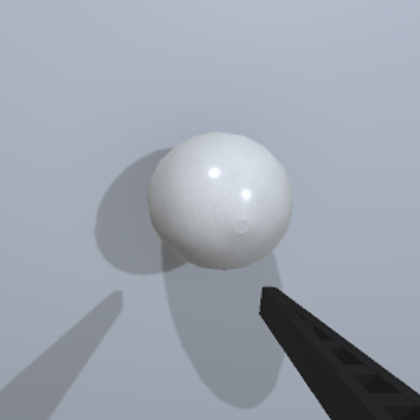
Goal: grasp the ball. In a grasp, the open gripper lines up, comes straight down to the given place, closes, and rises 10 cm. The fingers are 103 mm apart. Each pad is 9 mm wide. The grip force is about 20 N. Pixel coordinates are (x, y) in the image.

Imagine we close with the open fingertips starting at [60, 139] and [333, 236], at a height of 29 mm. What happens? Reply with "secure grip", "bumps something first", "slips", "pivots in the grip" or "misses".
secure grip
